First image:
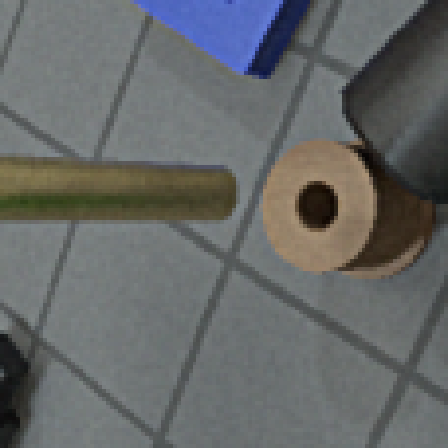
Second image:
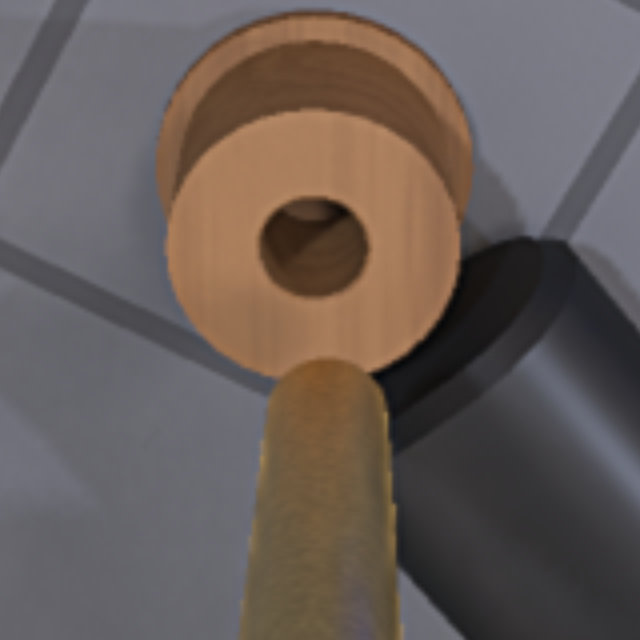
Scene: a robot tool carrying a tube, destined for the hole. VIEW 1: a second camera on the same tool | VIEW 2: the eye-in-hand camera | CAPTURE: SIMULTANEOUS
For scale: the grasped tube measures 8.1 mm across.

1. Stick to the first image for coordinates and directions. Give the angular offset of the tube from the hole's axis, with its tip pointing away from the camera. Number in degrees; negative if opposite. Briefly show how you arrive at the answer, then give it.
If it were straight, the tube would be seen about 38° from end-on
It's seen about 49° from end-on
Its tail end leans 49 - 38 = 11° away from the camera, so its tip points towards the camera
Answer: -11

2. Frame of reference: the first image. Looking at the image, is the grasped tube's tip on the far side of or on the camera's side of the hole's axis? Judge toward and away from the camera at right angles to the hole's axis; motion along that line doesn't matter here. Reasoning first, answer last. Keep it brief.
The first image: tip at x=219, y=193, hole at x=316, y=206
The second image: tip at x=326, y=416, hole at x=313, y=249
Let g be the gap along the axis, d the offset away from the first image's camera, and s the offset downward in the first image
s ≈ -1.1 mm
In the first image it looks 14.1 mm out along the axis: 0.53 g + 0.85 d + 0.01 s = 14.1
In the second image it looks 11.1 mm out along the axis: 0.37 g - 0.93 d - 0.07 s = 11.1
Solving: g = 27.9 mm, d = -0.8 mm
Answer: Camera's side

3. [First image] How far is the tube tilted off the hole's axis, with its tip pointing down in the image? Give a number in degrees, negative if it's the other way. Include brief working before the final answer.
Tip at x=219, y=193
30 mm back along its center line: x=38, y=189
If it were straight, that would be at x=66, y=184
The difference has a component of 6.0 px down in the image
At about 8.29 px/mm, that's 6.0 / 8.29 = 0.7 mm
Its tail end leans asin(0.7 / 30) = 1° that way, so its tip points up in the image
Answer: -1

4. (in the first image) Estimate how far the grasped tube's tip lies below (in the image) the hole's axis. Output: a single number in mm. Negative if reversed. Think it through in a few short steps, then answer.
Tip at x=219, y=193, hole at x=316, y=206
Gap along the axis ≈ 28.1 mm
Pushed straight in, it lands at x=320, y=199
Its miss has a component of 6.6 px up in the image
Scale that way ≈ 5.89 px/mm
Offset = 6.6 / 5.89 = 1.1 mm
Answer: -1.1

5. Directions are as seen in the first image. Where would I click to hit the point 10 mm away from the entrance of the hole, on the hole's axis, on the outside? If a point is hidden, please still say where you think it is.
x=284, y=204

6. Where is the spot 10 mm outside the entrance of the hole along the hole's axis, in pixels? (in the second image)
x=312, y=299

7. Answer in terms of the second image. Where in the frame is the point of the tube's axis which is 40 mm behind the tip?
x=320, y=618

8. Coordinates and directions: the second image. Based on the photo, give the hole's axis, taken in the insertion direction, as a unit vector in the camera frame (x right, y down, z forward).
[-0.02, -0.35, 0.94]

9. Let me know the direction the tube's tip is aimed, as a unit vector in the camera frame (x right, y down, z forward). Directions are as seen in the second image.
[-0.01, -0.17, 0.99]

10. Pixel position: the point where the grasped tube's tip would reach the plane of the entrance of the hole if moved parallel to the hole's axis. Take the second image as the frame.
x=327, y=259

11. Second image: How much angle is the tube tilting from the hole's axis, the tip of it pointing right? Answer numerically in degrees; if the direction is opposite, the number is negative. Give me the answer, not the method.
0

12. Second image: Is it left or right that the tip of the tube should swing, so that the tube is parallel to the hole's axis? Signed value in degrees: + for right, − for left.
0

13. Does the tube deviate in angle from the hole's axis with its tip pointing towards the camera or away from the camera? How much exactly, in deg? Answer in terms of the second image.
Away, 11°

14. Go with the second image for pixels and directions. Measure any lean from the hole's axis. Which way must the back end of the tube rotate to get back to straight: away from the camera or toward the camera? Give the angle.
Away from the camera, 11°
